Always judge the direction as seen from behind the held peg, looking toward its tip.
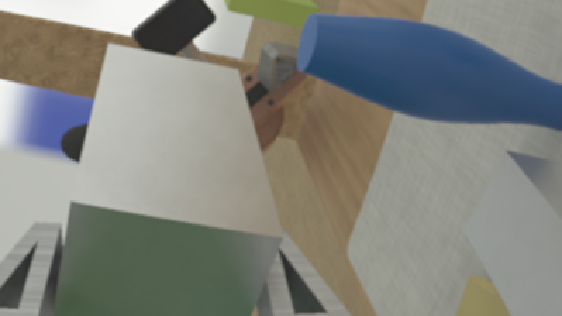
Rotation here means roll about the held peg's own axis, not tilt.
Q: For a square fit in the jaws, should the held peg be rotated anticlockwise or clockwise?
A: Anticlockwise
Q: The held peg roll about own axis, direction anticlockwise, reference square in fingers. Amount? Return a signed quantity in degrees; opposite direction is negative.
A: -11
